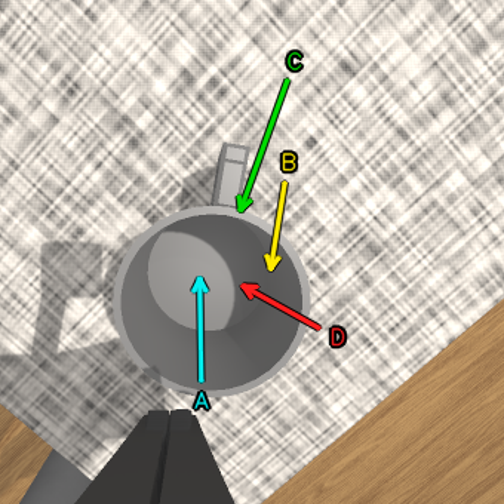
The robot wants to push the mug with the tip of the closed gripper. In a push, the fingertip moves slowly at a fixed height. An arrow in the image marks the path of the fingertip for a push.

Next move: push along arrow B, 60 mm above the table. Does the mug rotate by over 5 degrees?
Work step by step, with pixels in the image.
The push goes from [284, 183] to [270, 268].
In the image, it goes mostly down.
The center of mass is at [210, 273]. Projected to the push's height, it's at [211, 280].
The push's line passes right of the center of mass.
Pushing down, right of the center of mass, turns it clockwise.
Answer: Yes.
